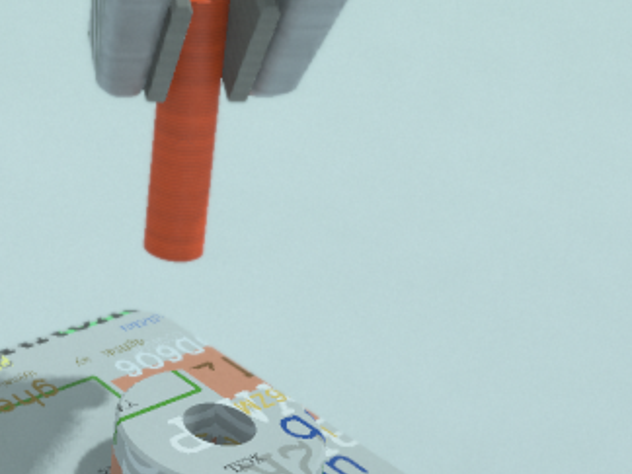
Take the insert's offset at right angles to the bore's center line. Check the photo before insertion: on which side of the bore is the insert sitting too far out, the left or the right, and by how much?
The left, 6.2 mm
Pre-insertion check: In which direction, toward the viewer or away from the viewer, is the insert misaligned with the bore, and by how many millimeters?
Away from the viewer, 16.4 mm
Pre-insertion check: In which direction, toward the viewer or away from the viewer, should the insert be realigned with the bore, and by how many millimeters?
Toward the viewer, 16.4 mm
